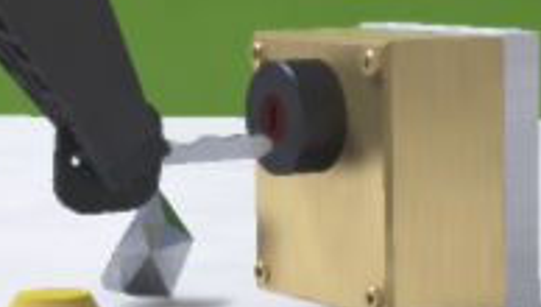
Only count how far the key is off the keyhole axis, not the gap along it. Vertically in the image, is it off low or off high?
Low
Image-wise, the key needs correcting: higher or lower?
Higher
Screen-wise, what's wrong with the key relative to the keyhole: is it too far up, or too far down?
It's too far down on the screen.
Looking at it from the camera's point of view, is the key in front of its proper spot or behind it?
front
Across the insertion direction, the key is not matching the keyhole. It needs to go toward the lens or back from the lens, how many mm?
Back from the lens, 3 mm.
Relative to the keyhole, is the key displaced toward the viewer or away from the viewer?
Toward the viewer
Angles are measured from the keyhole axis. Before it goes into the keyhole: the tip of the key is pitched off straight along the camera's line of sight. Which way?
Away from the lens
